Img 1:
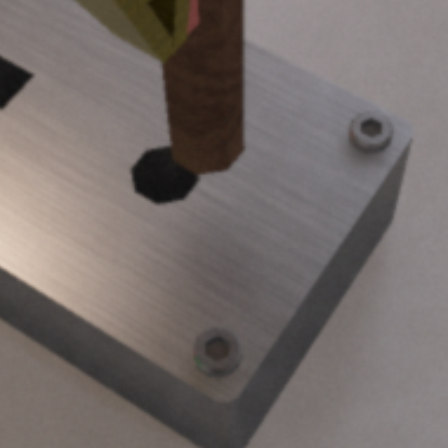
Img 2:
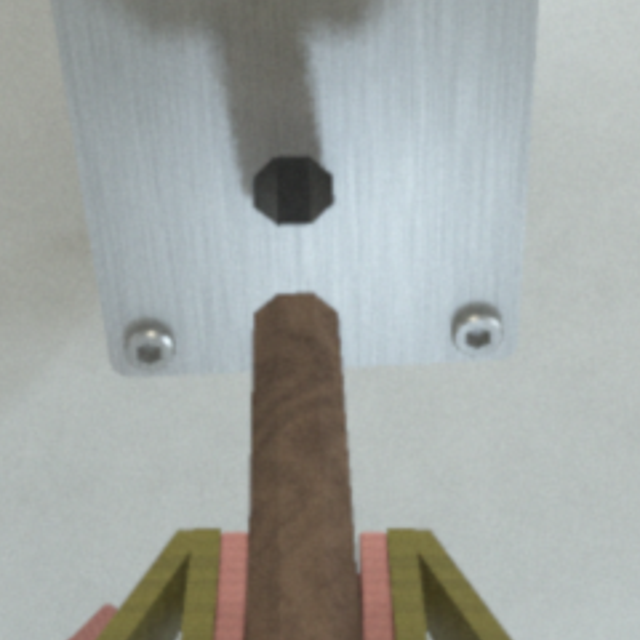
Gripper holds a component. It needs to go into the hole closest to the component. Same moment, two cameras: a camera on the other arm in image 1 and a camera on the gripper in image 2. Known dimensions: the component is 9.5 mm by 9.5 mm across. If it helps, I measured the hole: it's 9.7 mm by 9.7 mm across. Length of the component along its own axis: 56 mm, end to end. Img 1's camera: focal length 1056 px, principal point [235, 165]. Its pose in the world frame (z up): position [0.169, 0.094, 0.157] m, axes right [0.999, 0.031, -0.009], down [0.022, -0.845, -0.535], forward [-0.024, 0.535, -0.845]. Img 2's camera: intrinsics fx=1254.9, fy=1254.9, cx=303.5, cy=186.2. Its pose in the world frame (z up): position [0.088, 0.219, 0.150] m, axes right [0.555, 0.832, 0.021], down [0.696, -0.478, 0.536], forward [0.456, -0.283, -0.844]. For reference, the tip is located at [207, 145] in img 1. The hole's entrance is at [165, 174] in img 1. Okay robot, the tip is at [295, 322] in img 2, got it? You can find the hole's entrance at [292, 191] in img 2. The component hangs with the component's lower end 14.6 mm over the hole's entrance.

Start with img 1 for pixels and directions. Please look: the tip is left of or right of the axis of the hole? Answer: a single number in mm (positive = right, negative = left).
6.2

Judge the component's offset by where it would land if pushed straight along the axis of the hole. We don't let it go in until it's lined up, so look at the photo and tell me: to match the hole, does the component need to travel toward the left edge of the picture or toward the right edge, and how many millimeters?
Toward the left edge, 6.2 mm

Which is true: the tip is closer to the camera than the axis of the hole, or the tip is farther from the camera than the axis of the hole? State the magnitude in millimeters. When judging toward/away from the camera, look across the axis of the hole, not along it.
5.3 mm closer

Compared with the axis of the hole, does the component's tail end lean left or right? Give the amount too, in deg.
0 degrees
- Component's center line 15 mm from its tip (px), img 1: [203, 77]
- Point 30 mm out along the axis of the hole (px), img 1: [149, 46]
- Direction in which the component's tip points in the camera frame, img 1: [0.01, 0.54, 0.84]
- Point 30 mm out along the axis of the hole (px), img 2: [296, 356]
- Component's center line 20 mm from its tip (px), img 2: [299, 450]
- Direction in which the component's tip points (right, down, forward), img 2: [-0.02, -0.54, 0.84]
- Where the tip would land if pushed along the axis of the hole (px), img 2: [294, 247]
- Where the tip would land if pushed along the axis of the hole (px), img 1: [210, 201]
